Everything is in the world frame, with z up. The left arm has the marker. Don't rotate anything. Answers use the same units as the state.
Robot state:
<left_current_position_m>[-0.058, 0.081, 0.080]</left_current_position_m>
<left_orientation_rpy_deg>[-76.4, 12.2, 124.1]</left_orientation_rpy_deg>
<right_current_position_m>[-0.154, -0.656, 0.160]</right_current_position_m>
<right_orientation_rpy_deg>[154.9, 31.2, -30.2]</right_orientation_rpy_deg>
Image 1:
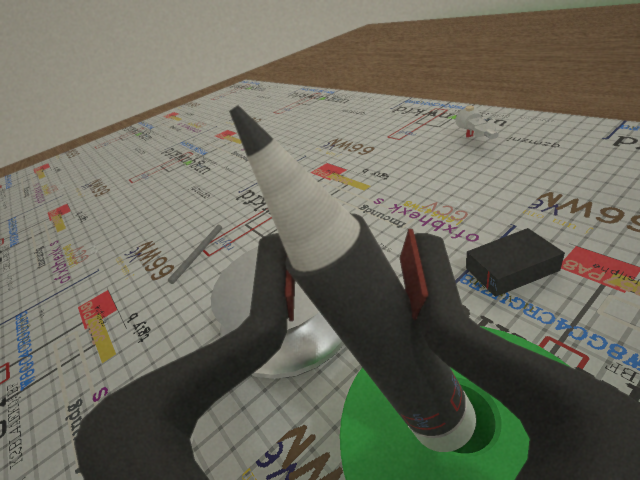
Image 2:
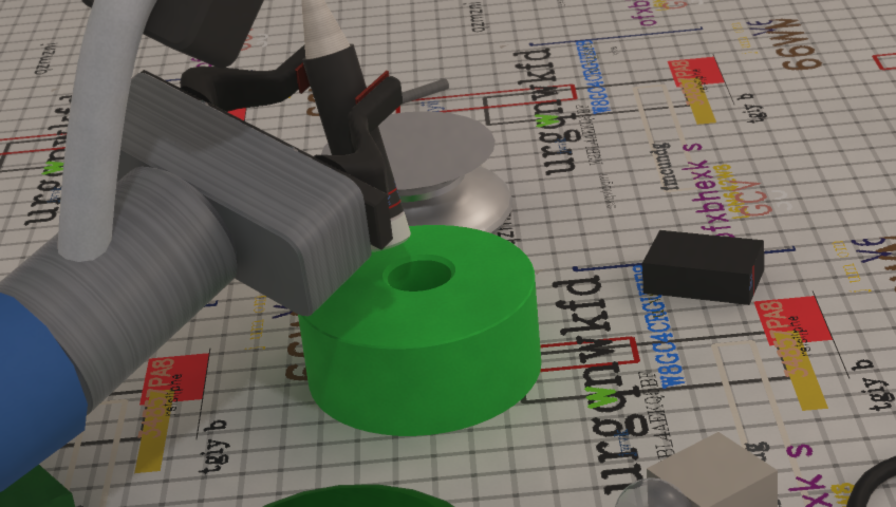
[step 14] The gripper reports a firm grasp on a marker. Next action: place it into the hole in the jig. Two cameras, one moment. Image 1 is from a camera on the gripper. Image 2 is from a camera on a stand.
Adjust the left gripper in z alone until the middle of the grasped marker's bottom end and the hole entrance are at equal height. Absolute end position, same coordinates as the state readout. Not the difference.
[-0.058, 0.081, 0.068]

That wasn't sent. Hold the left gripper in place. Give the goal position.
[-0.058, 0.081, 0.080]
